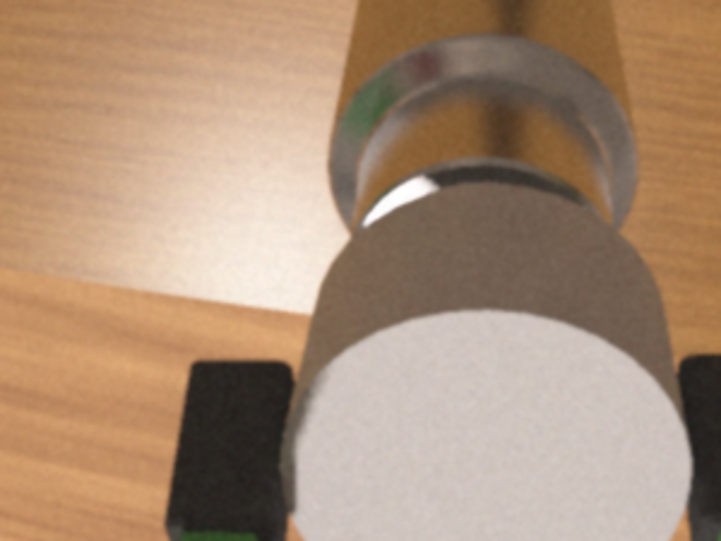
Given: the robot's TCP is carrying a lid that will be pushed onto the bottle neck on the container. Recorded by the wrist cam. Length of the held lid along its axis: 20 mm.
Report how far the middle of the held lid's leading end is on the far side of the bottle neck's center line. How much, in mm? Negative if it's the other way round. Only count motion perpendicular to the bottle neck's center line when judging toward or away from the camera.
-6.0

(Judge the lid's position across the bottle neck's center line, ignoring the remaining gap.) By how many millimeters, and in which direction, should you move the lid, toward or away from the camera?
6.0 mm away from the camera

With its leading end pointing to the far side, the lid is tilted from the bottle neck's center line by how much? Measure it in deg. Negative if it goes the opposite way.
5

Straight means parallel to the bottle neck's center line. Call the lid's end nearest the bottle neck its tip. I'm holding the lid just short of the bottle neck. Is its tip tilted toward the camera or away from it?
Away from the camera.

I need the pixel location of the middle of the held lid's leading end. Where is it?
(489, 340)

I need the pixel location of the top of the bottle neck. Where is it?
(482, 277)

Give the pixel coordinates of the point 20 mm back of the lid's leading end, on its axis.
(485, 480)

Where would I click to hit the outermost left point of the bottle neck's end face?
(351, 275)

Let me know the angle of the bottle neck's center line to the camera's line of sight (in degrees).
36°

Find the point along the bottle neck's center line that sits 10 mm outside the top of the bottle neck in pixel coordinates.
(481, 336)

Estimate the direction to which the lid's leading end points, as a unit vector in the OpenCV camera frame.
[0.02, -0.41, 0.91]

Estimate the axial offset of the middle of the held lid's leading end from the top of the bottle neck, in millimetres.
18.1 mm

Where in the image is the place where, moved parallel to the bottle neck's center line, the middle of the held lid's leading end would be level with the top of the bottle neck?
(489, 229)

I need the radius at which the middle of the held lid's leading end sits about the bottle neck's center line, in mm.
6.0 mm
